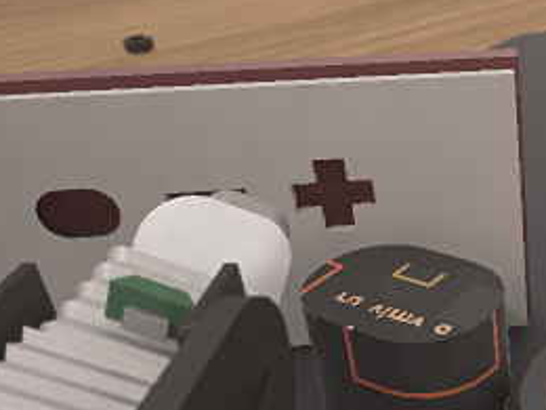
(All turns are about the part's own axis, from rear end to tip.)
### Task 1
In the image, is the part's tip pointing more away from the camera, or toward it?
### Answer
away
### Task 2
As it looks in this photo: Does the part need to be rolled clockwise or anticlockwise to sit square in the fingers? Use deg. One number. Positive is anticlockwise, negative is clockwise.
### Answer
24.4
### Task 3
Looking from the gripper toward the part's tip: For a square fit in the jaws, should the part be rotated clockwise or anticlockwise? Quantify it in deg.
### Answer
anticlockwise, 24.4°
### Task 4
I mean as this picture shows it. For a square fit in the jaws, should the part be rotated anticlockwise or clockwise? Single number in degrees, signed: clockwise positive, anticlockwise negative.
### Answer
-24.4
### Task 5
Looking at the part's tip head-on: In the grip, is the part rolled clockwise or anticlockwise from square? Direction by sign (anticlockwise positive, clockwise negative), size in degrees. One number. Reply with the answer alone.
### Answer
24.4
